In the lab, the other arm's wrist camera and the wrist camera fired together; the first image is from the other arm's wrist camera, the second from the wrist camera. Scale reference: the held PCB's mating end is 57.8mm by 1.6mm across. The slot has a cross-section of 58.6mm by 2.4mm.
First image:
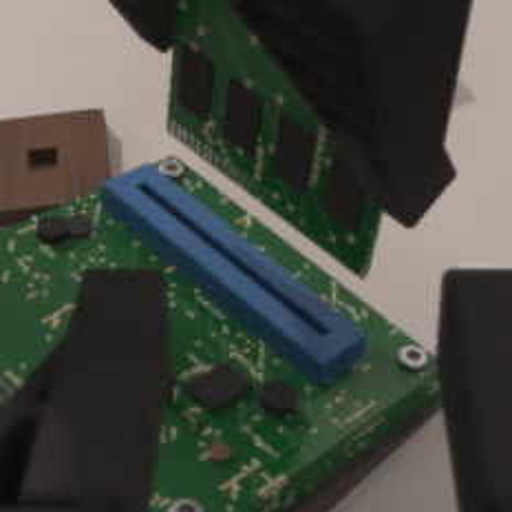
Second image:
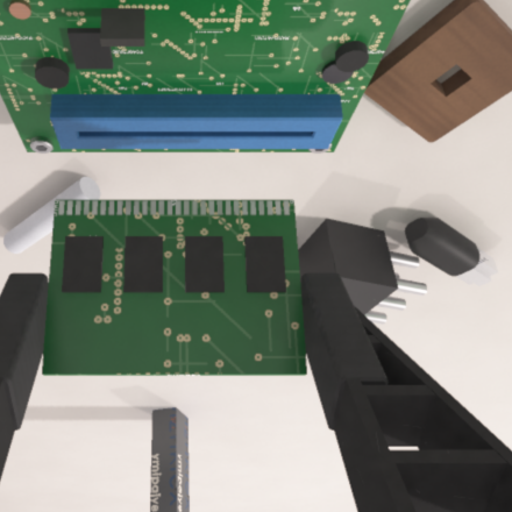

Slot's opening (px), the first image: (228, 254)
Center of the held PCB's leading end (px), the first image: (261, 200)
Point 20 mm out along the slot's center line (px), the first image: (238, 179)
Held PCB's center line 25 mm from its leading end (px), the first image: (277, 97)
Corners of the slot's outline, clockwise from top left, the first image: (137, 186), (145, 182), (330, 329), (321, 334)
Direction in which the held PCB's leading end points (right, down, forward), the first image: [-0.14, 0.73, 0.66]
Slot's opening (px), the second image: (195, 135)
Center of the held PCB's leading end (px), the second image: (174, 200)
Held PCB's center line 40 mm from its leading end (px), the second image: (174, 365)
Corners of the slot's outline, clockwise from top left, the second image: (77, 132), (313, 132), (311, 137), (79, 137)
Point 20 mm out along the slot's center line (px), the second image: (196, 207)
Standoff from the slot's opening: 17 mm
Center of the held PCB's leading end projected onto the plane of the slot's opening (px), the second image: (174, 139)
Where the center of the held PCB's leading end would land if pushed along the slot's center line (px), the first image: (251, 264)
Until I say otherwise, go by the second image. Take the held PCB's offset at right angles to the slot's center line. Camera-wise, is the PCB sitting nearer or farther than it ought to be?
farther
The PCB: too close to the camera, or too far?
Too far
